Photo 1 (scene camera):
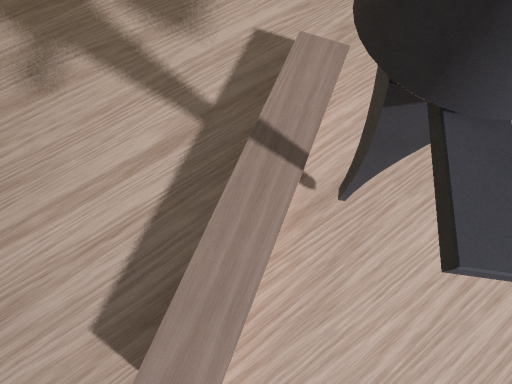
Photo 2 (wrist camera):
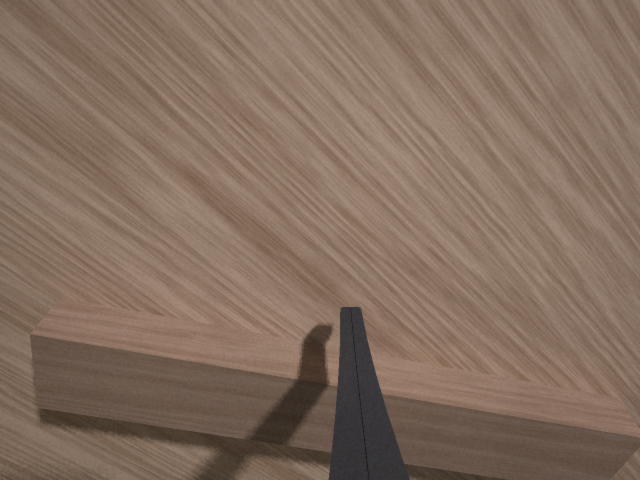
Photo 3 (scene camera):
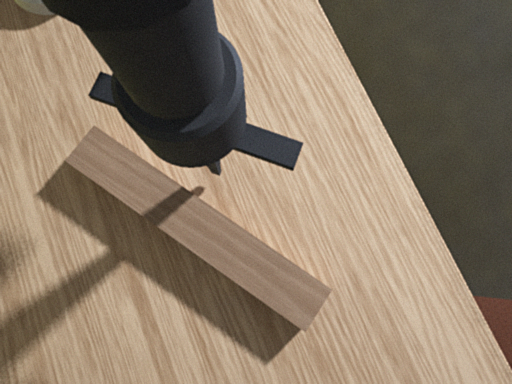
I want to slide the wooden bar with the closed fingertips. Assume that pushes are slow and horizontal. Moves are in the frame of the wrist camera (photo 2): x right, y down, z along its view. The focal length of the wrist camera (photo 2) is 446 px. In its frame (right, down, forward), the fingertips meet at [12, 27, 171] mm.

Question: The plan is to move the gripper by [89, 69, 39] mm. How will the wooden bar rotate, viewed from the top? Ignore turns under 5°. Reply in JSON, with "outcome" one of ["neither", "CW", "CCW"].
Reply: {"outcome": "CW"}

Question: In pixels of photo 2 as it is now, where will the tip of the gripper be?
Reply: [533, 444]

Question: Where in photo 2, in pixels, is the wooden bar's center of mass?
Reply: [348, 402]
